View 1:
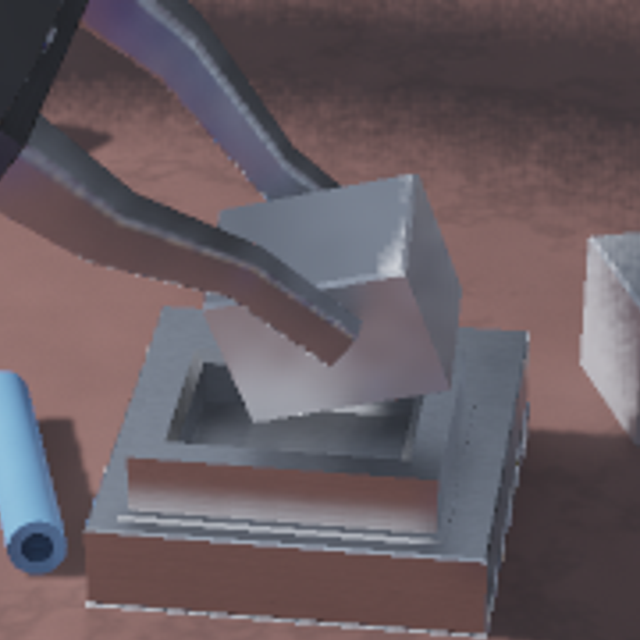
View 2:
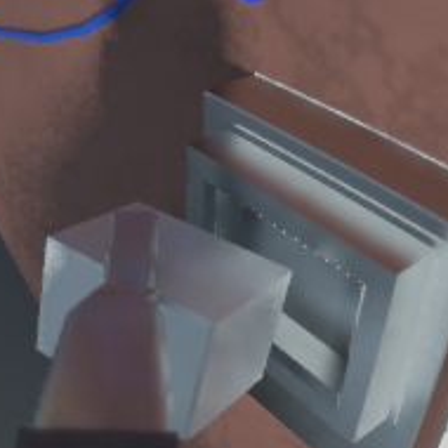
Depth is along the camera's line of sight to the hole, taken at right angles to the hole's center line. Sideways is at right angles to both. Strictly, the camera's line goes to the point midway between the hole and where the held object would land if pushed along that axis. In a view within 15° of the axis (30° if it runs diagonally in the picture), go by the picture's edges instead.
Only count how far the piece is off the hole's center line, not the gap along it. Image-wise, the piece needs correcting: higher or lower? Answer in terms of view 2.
Lower
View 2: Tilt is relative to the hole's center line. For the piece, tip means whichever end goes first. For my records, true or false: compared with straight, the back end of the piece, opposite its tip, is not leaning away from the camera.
True
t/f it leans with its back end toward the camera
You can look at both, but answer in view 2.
true
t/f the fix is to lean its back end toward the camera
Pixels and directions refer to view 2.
false
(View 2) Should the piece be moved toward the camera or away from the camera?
toward the camera
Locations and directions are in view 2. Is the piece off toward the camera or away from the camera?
away from the camera
